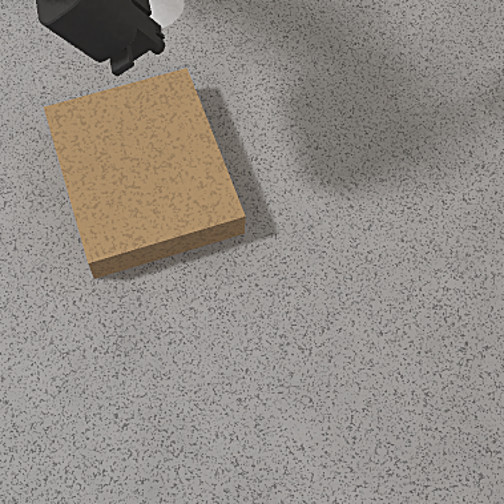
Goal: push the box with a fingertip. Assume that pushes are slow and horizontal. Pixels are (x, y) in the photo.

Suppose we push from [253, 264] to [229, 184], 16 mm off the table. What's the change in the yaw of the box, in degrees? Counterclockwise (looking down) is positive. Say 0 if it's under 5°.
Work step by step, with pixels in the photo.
In the photo, it goes mostly up.
The center of mass is at [142, 169].
The push's line passes right of the center of mass.
Pushing up, right of the center of mass, turns it counterclockwise.
Answer: 23
